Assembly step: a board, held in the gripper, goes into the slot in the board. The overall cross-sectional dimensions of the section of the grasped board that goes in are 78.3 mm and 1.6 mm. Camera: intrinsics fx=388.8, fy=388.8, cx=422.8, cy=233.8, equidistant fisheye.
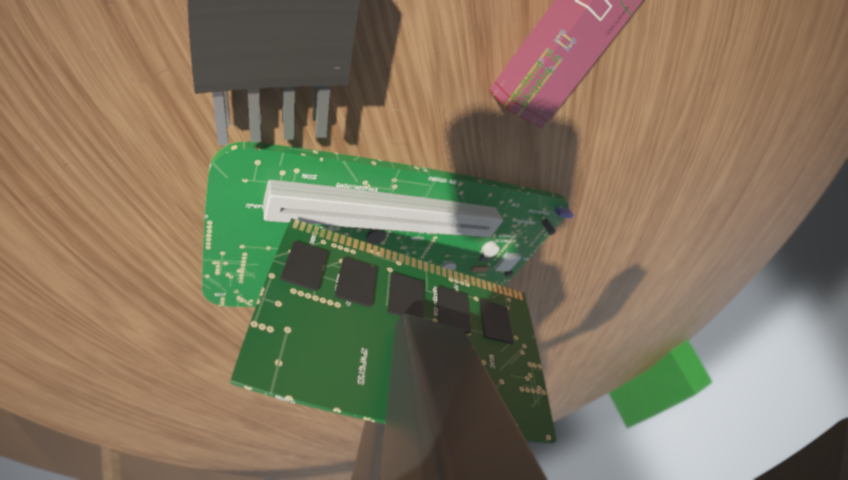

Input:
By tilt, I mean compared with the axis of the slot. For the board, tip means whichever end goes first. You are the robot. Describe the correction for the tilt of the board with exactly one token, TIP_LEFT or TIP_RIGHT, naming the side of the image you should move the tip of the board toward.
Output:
TIP_LEFT
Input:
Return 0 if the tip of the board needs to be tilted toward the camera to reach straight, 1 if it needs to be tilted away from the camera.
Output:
0
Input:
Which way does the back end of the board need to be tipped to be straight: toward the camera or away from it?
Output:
The back end needs to be tipped away from the camera.
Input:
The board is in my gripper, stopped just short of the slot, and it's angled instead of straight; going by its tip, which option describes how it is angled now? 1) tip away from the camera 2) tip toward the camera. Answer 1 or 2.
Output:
1
